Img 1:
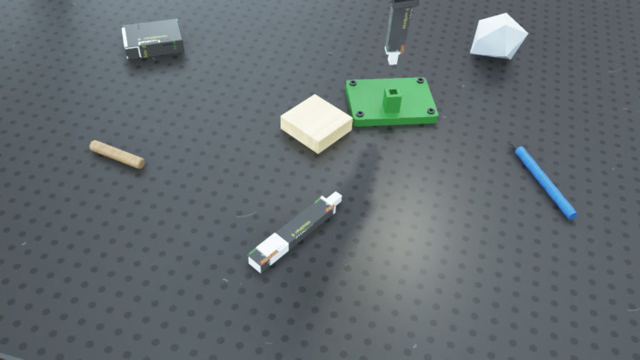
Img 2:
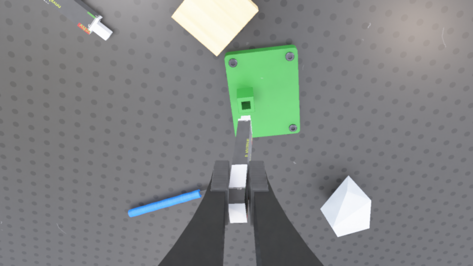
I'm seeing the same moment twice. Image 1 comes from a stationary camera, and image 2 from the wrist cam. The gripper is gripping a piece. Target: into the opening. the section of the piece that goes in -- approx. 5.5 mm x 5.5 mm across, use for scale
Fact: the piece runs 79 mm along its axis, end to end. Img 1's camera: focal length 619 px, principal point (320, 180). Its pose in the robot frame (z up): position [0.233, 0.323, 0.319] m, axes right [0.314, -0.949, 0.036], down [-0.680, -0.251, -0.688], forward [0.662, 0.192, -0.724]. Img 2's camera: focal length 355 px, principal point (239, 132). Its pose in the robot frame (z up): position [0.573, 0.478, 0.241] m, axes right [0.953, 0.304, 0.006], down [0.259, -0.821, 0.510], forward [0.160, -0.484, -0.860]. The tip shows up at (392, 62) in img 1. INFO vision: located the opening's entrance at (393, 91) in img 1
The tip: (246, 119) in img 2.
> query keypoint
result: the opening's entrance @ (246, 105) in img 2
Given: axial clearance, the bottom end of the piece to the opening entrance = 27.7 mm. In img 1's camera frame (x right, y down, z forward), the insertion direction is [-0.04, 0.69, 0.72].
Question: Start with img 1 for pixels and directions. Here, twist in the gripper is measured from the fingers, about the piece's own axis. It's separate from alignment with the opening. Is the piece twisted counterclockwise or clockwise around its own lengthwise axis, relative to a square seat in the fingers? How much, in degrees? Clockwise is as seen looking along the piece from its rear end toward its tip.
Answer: Unclear from this view: probably between 5 degrees clockwise and 27 degrees counterclockwise. A closer look or another angle would help.
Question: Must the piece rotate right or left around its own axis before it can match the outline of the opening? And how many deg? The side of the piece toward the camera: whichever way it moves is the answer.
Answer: Hard to tell from this view: probably between 25 degrees left and 7 degrees right. I'd look again from closer, or from another side.
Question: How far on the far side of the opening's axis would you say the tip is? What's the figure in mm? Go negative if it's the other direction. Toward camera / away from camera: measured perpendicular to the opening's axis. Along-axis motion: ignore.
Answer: -1.2
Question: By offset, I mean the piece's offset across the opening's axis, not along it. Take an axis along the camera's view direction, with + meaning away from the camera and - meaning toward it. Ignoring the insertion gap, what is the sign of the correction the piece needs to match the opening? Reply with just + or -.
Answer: +
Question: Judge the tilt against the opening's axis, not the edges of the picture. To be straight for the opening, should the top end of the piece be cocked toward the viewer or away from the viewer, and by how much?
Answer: Away from the viewer, 4°
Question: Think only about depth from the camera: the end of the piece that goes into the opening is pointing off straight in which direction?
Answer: Away from the camera
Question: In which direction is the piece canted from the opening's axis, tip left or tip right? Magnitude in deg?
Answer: Left, 1 degree
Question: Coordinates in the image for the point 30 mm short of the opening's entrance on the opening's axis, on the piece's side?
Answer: (398, 59)
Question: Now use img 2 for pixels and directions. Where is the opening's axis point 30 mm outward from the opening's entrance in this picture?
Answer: (247, 127)
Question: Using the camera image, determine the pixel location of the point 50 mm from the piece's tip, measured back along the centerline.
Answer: (241, 169)
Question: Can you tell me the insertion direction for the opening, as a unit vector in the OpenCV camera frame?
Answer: [-0.01, -0.51, 0.86]
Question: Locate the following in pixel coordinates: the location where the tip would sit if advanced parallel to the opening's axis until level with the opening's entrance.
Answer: (245, 99)
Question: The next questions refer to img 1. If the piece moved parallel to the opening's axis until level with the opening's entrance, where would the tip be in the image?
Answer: (387, 92)
